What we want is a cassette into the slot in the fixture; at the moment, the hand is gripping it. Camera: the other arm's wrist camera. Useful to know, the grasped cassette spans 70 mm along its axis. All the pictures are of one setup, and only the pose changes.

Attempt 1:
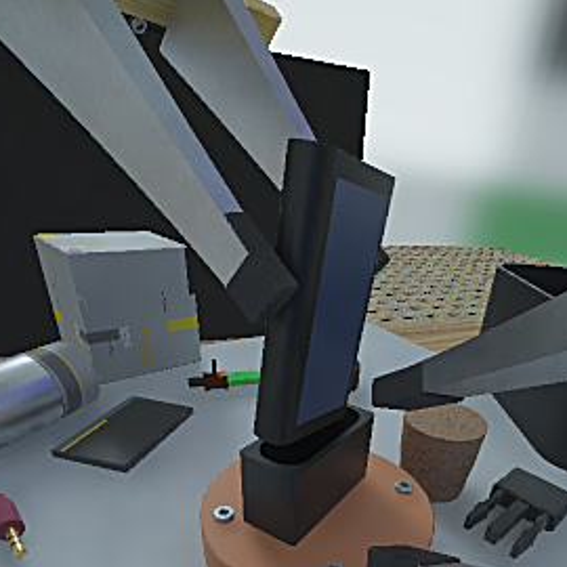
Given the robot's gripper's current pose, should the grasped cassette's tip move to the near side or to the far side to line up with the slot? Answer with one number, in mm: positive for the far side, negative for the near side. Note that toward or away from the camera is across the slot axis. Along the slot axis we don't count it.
5.0

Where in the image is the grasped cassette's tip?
(302, 422)

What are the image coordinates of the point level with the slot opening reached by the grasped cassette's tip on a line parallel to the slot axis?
(302, 438)

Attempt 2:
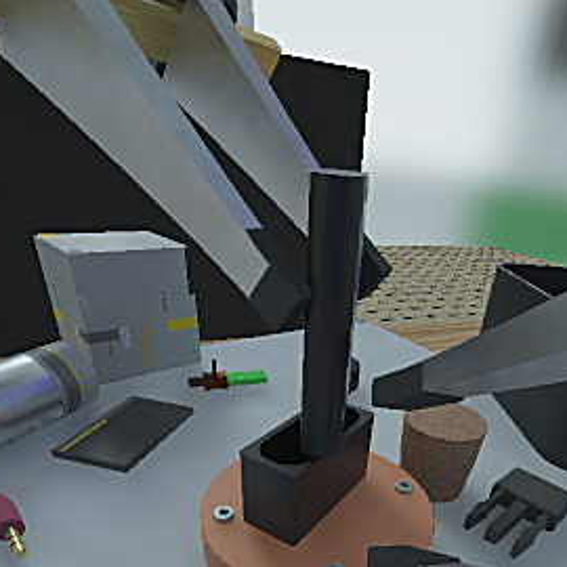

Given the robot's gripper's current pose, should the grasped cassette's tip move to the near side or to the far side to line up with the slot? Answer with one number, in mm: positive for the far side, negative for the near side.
-0.9

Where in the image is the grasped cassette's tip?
(325, 423)

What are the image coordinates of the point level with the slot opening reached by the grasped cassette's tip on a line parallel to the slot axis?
(324, 430)

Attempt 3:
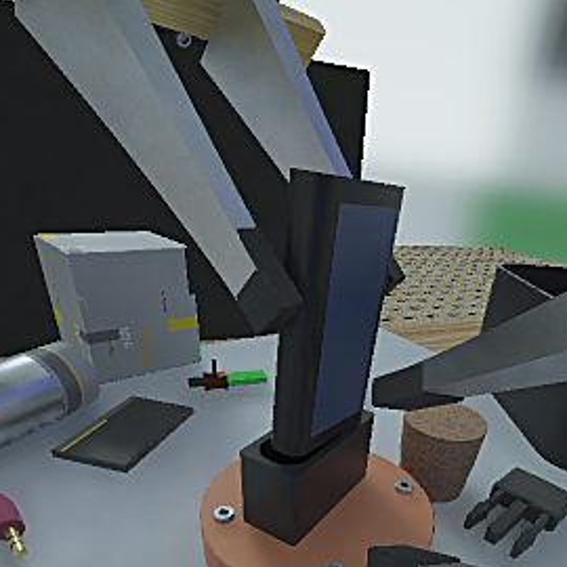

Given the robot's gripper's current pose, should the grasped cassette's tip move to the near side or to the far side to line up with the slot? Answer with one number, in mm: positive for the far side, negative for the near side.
1.9

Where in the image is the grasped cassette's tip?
(319, 429)

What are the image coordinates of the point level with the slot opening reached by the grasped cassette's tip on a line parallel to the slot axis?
(319, 434)

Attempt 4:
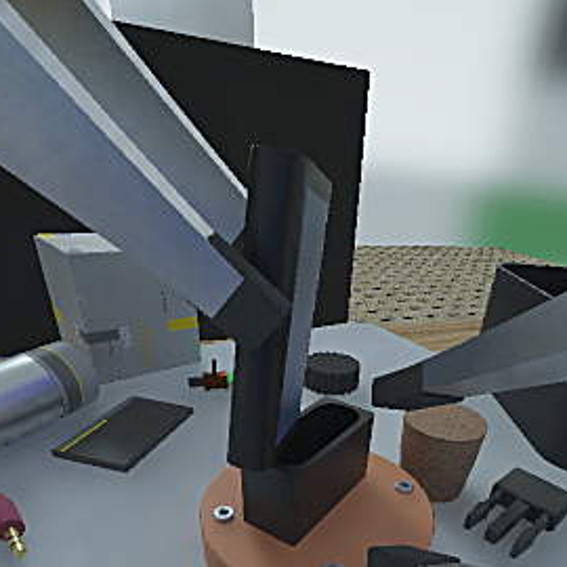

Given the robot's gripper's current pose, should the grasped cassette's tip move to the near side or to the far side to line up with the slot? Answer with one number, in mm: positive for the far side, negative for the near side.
13.5

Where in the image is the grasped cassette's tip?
(266, 442)

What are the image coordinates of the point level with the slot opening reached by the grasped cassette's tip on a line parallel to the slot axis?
(266, 452)
